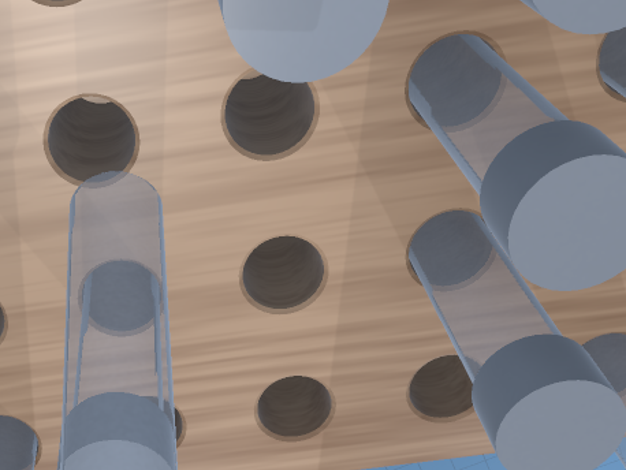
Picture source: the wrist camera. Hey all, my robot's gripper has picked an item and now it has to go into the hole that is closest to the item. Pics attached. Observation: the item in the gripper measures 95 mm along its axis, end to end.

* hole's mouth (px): (91, 142)
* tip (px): (116, 205)
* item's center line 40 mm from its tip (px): (118, 421)
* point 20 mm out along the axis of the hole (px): (86, 190)
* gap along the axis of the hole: 20 mm
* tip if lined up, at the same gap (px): (85, 191)
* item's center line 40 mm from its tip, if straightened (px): (109, 349)
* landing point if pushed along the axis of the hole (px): (118, 155)
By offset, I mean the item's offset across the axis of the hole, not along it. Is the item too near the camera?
No
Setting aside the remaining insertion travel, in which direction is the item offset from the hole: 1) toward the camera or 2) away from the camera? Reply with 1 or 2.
2
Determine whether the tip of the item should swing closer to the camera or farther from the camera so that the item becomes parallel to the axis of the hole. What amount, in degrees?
farther, 15°
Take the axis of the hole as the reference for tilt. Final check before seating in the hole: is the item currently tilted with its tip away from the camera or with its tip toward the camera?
It is tilted with its tip 15° toward the camera.
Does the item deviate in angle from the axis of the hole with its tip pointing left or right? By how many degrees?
left, 3°
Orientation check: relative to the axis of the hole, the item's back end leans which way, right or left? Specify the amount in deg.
right, 3°
